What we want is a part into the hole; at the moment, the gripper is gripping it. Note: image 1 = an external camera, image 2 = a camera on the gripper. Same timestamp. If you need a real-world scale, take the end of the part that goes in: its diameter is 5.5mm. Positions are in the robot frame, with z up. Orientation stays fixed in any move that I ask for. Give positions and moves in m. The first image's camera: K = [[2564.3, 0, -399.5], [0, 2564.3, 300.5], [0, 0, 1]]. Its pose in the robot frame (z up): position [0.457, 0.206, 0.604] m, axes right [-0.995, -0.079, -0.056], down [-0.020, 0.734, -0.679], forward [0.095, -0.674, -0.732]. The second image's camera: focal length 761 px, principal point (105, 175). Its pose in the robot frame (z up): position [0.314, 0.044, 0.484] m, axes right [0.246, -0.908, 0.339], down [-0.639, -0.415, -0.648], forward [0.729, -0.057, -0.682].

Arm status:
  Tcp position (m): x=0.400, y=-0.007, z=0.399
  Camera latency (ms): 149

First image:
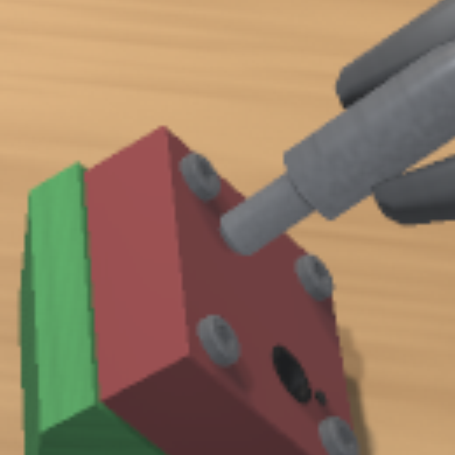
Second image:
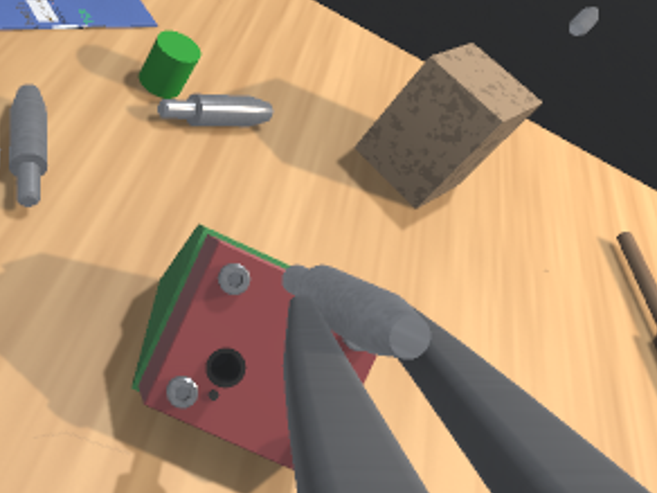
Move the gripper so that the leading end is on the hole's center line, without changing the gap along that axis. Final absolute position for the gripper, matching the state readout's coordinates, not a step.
x=0.385, y=-0.004, z=0.383
